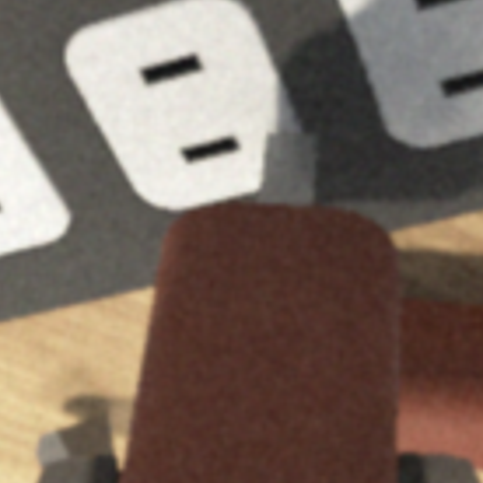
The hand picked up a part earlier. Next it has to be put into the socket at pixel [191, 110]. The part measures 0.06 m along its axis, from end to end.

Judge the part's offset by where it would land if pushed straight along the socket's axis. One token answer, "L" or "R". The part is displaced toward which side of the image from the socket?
R
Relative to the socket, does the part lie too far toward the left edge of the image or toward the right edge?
It lies too far toward the right edge.
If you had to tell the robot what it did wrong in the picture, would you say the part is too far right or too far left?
I'd say it's too far right.
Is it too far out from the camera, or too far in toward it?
Too far out from the camera, 8 mm.
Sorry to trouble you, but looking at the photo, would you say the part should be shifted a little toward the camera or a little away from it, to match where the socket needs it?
toward
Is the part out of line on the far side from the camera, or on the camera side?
On the far side from the camera, 8 mm.
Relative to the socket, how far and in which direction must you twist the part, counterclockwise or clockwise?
Twist it 19° counterclockwise.
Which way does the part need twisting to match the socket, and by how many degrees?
Counterclockwise, 19°
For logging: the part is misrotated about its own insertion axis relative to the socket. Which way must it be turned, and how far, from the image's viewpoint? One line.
counterclockwise 19 degrees
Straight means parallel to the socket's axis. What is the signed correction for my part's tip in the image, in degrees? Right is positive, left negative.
-3°
